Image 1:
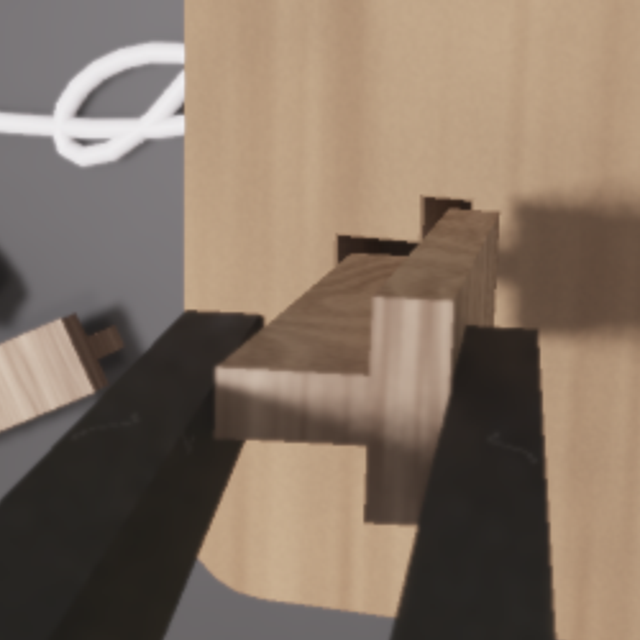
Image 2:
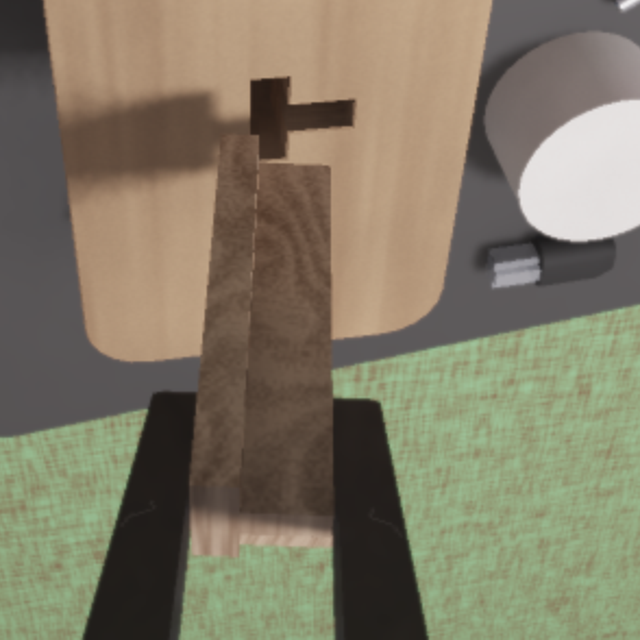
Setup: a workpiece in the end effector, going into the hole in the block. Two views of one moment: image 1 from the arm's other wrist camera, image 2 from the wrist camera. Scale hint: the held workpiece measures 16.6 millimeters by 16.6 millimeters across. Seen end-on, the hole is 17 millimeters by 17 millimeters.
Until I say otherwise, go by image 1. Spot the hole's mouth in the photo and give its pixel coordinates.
[402, 263]
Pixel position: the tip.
[423, 279]
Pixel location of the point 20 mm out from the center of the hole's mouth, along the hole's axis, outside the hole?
[342, 299]
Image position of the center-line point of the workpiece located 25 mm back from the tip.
[393, 322]
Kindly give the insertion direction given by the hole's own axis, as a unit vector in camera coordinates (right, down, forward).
[0.18, -0.15, 0.97]
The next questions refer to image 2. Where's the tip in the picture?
[275, 174]
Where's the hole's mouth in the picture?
[302, 118]
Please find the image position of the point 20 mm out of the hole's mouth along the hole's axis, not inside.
[327, 203]
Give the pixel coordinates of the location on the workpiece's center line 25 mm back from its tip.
[270, 305]
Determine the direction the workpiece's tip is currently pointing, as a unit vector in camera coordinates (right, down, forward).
[0.02, -0.68, 0.73]
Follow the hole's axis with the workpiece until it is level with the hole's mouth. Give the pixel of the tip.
[263, 127]
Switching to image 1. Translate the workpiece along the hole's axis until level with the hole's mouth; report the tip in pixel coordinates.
[452, 260]
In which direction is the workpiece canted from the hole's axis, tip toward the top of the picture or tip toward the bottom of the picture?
Down
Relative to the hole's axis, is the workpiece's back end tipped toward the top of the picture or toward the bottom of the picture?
Up
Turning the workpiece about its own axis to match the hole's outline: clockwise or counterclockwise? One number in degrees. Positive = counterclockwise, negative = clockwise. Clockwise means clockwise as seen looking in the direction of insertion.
0
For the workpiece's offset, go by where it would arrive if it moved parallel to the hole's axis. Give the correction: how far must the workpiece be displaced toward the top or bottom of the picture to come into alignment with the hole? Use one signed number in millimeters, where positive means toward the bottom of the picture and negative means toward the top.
+0.7 mm
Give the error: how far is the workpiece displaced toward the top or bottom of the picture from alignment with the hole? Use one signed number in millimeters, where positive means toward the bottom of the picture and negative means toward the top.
-0.7 mm
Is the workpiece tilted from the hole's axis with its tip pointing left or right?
Left
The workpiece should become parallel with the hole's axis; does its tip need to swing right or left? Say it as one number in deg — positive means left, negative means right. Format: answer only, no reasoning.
-11
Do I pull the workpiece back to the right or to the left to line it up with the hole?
left
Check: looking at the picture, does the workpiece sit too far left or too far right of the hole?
Too far right
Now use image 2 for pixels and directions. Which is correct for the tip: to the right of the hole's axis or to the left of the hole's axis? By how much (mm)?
6.5 mm left
